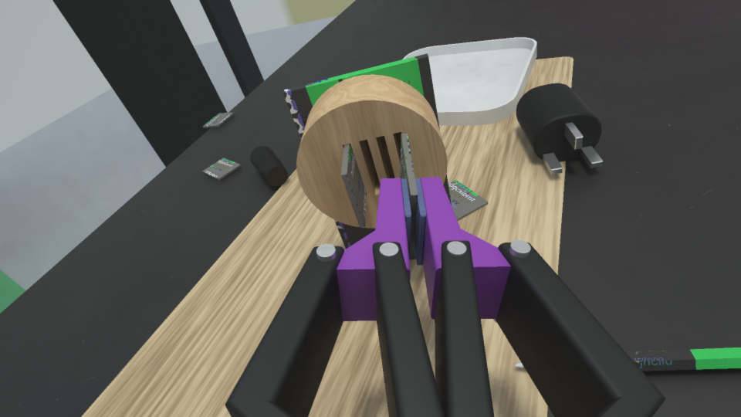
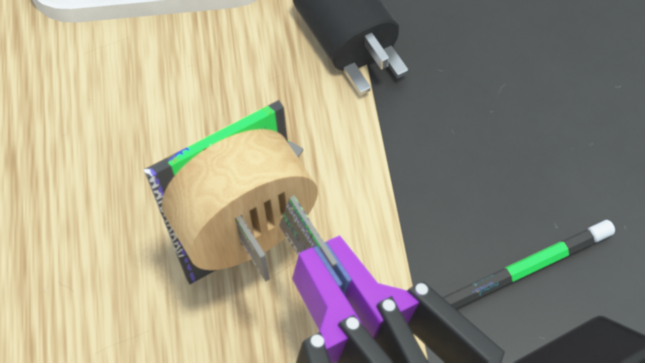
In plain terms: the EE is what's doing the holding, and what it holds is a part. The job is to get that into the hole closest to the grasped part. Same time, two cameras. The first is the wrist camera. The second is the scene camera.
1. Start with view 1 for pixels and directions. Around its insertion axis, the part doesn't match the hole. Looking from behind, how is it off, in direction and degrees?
Clockwise by 12°
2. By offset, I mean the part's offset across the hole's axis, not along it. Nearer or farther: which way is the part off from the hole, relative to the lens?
Nearer
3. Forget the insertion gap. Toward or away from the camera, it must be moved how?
Away from the camera
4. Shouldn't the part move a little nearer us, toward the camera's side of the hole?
No
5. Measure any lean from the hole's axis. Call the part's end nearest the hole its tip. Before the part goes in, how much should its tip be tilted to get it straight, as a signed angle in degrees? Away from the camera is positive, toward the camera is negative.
+6°
